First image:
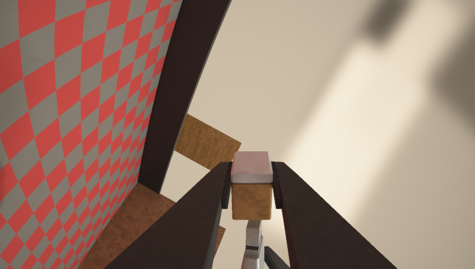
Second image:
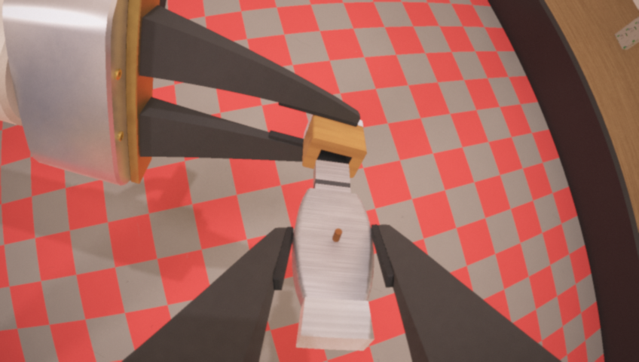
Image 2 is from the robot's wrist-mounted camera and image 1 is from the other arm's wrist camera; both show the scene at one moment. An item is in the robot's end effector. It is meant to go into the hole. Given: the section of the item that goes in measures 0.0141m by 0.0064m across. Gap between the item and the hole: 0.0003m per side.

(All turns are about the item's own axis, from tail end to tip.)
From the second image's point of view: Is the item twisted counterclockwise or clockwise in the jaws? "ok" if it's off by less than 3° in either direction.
Clockwise
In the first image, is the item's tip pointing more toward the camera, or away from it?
Toward
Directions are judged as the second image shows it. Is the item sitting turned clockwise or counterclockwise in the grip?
Clockwise
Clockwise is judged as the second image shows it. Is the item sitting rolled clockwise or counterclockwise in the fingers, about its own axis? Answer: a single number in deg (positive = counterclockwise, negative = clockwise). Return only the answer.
-12
